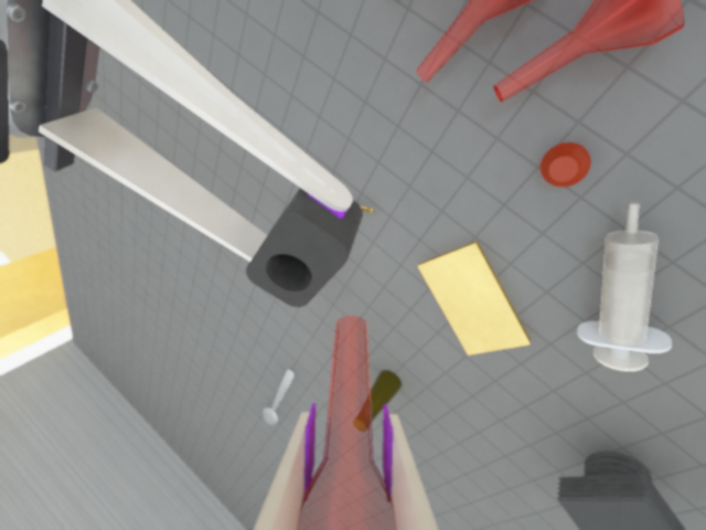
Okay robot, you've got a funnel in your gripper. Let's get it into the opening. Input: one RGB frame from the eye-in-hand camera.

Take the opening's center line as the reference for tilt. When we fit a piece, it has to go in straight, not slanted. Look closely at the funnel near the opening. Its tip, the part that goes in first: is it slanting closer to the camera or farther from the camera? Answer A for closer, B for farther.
A
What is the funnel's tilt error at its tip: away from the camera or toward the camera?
The tip is off by 5° toward the camera.
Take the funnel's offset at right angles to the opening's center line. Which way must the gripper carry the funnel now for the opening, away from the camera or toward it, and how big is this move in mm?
Away from the camera, 10.3 mm.
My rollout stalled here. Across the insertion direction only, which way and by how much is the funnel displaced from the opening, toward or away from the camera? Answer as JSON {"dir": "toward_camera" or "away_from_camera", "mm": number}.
{"dir": "toward_camera", "mm": 10.3}
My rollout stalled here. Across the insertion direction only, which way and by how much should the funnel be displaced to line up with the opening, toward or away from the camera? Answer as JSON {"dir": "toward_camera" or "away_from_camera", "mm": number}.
{"dir": "away_from_camera", "mm": 10.3}
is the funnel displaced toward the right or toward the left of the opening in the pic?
toward the right
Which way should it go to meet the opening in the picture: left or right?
Left
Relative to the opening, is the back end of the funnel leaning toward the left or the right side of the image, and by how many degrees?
Toward the right side, 13 degrees
